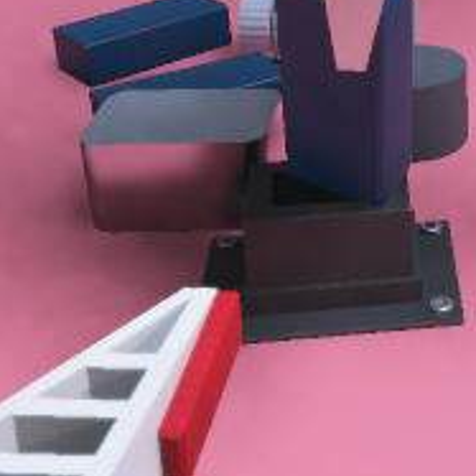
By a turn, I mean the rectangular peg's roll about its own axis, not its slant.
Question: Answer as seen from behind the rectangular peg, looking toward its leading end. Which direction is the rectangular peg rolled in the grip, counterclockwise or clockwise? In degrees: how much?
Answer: Clockwise, 29°

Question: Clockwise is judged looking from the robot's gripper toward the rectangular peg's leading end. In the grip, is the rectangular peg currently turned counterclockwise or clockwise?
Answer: Clockwise

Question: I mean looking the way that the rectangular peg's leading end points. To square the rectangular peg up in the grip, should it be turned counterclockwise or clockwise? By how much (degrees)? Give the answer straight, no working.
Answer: Counterclockwise, 29°

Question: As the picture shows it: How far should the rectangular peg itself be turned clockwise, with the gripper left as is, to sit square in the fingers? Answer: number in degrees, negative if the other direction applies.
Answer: -29
